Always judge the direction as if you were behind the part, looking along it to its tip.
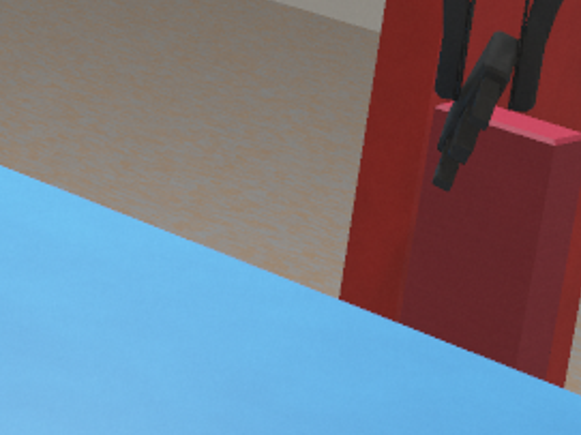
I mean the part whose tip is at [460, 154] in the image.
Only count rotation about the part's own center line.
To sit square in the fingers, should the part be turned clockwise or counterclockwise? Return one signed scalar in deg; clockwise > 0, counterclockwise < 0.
19
